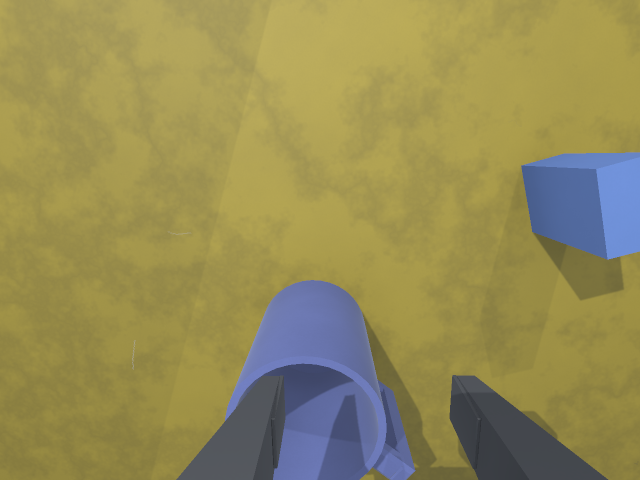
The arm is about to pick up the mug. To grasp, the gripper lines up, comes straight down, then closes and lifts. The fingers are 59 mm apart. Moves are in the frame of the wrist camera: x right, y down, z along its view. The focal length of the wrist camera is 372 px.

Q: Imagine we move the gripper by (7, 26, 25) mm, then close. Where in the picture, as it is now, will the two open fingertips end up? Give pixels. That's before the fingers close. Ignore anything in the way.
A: (306, 433) and (445, 433)

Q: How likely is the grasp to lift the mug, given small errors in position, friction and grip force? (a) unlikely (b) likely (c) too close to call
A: a
